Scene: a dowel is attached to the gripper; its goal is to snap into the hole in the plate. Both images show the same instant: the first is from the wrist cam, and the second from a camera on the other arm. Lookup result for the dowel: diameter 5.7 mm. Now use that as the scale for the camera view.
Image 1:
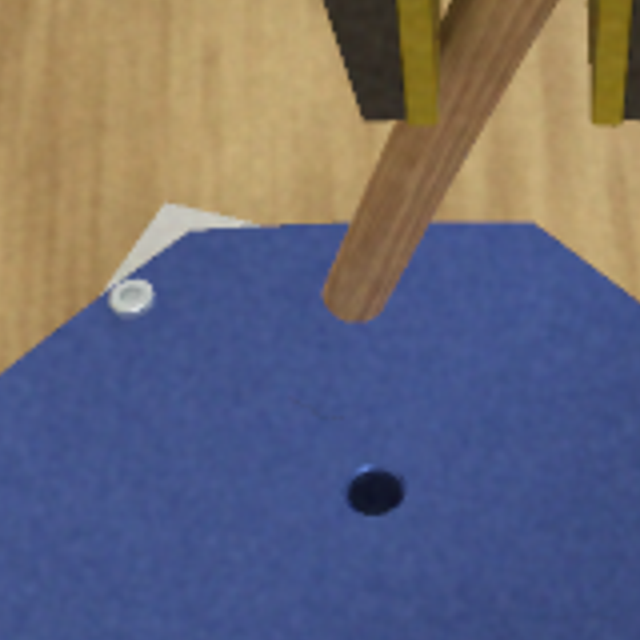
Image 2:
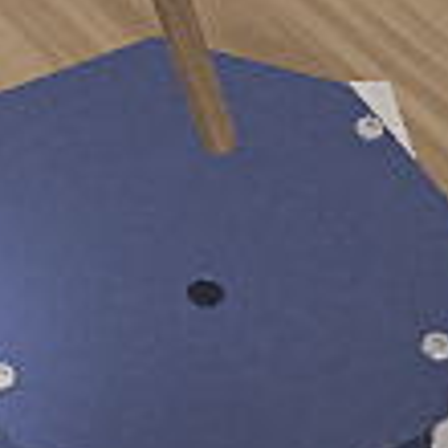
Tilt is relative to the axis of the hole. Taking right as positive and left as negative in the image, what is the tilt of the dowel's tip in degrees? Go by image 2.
22°

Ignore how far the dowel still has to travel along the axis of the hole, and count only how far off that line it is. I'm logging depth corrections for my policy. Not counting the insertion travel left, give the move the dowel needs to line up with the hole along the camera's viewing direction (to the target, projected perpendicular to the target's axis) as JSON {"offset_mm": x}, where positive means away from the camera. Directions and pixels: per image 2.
{"offset_mm": -1.2}

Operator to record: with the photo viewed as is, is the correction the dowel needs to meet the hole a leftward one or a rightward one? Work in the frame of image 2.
Rightward
